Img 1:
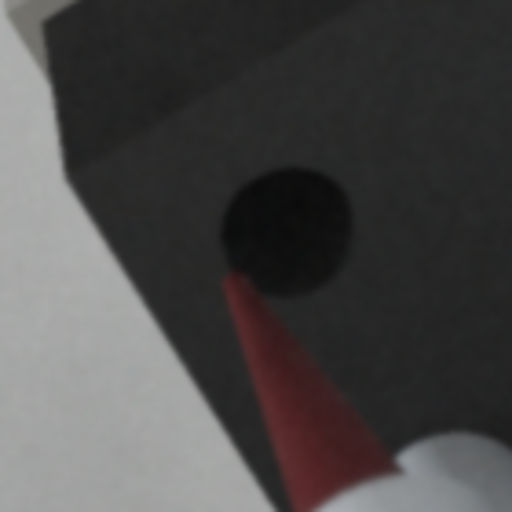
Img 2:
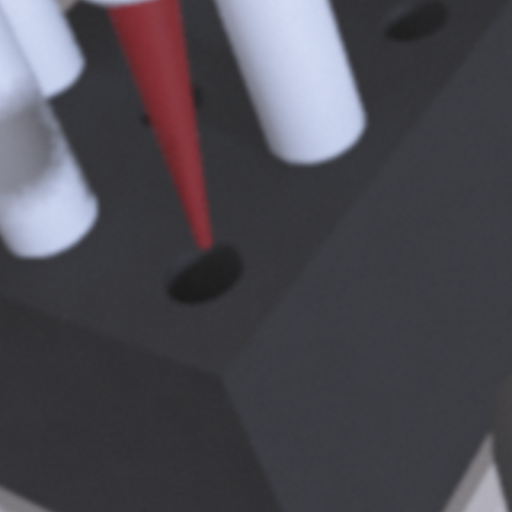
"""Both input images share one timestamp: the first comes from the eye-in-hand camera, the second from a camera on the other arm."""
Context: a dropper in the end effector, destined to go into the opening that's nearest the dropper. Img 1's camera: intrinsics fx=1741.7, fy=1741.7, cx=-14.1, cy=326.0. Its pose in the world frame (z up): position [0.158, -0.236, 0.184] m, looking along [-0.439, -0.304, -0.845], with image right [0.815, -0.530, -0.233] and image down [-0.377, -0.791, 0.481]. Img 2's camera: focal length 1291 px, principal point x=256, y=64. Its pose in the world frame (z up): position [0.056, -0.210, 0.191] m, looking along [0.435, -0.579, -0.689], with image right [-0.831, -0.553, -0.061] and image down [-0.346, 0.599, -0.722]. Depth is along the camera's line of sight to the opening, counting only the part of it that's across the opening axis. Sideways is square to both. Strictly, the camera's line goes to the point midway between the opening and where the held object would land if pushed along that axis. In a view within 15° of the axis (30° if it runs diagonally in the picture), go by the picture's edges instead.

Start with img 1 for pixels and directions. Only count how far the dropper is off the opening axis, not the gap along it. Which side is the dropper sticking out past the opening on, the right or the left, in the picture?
left

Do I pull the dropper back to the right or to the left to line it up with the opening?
right

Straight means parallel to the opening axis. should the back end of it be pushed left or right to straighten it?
left

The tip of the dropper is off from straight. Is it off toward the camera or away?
toward

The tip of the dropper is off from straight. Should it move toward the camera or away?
away
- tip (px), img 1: x=234, y=282
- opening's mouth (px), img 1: x=289, y=233
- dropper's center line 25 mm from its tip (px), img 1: x=342, y=481
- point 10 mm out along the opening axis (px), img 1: x=312, y=277
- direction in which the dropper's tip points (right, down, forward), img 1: [-0.13, -0.49, 0.86]
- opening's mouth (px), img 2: x=203, y=273
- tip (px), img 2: x=204, y=244
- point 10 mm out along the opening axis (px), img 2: x=177, y=213
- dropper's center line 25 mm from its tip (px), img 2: x=155, y=50
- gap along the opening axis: 8.1 mm
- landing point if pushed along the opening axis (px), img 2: x=225, y=293
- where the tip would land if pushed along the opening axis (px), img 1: x=220, y=246
